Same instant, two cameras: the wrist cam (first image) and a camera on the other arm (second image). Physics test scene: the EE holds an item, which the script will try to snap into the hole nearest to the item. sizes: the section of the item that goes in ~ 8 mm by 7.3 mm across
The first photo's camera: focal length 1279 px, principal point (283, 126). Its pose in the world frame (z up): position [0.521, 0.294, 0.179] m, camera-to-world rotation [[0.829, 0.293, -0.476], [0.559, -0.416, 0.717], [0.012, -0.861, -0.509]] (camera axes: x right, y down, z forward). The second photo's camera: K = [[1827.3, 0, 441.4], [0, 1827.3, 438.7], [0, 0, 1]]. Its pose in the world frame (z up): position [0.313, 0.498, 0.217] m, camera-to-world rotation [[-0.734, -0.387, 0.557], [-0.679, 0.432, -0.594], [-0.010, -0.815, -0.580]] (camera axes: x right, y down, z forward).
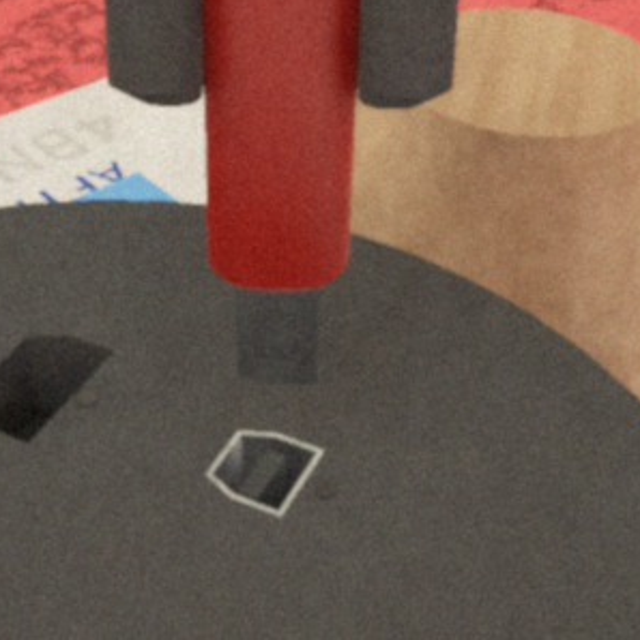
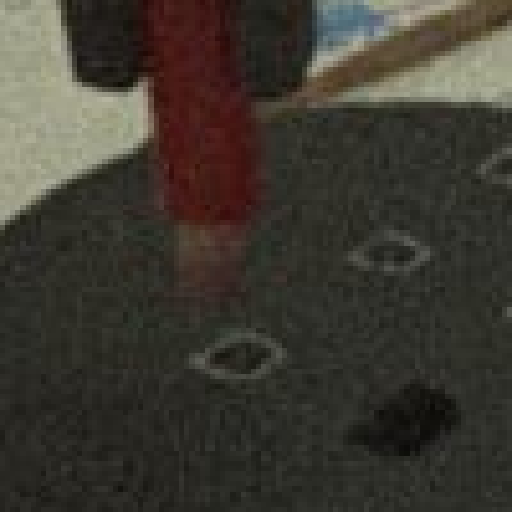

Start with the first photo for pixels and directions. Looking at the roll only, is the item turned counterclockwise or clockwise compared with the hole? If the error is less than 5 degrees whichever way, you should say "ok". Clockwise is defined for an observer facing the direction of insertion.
counterclockwise

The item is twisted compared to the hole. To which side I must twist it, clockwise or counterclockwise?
Clockwise

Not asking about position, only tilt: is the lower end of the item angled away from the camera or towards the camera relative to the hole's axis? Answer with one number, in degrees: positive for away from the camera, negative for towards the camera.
0

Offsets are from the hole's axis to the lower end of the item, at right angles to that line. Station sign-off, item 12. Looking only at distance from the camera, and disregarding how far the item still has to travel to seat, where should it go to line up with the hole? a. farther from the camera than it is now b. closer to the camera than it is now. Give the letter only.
b

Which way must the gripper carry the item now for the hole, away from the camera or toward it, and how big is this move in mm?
Toward the camera, 2.7 mm.
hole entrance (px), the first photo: (262, 467)
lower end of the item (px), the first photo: (276, 357)
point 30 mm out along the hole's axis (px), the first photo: (263, 212)
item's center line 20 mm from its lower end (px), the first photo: (279, 179)
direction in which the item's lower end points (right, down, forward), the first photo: [-0.01, 0.86, 0.51]
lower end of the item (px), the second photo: (220, 289)
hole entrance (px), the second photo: (242, 356)
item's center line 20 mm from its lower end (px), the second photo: (207, 146)
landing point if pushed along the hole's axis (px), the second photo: (227, 366)
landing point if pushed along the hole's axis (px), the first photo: (275, 447)
